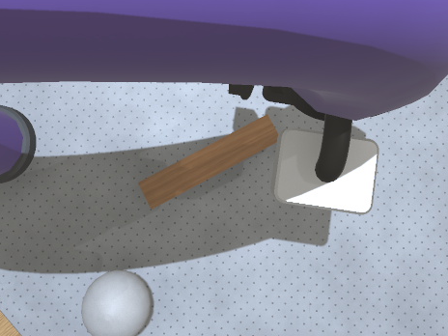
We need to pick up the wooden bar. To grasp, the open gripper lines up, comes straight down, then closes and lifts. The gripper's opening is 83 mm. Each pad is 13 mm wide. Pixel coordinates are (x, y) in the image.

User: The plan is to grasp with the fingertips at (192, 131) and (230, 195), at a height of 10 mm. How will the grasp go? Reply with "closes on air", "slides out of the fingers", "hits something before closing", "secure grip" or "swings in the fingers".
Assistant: secure grip
